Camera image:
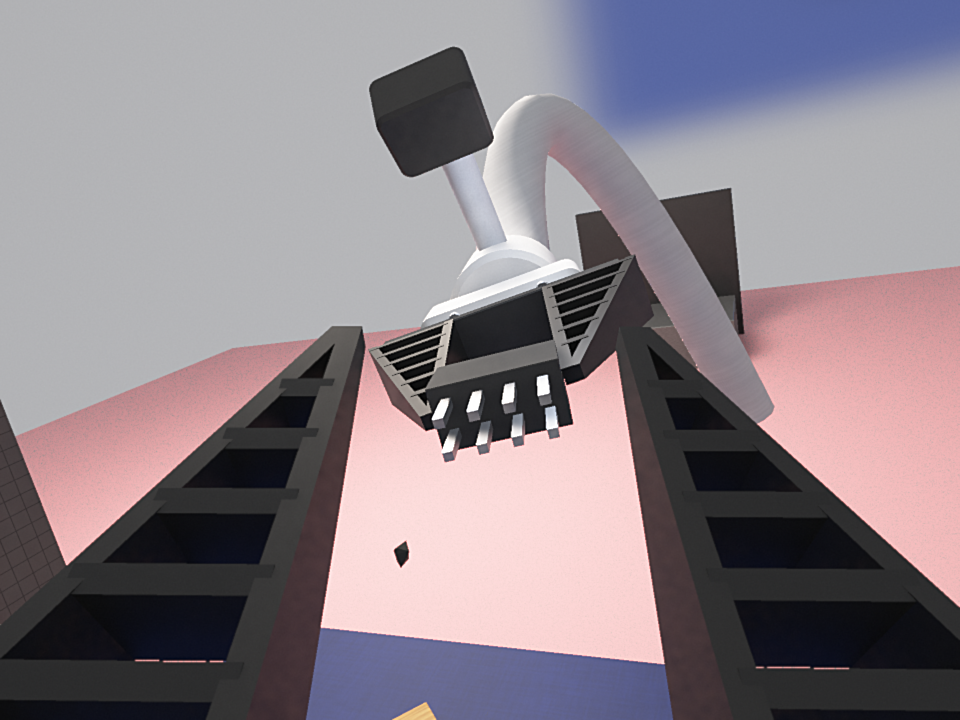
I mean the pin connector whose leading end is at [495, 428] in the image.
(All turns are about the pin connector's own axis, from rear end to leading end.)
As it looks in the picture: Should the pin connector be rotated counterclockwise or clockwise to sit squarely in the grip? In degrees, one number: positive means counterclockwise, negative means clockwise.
6
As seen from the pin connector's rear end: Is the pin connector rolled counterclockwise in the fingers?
yes
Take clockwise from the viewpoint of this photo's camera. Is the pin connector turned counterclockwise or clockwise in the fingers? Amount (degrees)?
clockwise, 6°
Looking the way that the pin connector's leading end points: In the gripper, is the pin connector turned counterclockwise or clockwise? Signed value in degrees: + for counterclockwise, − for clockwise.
6
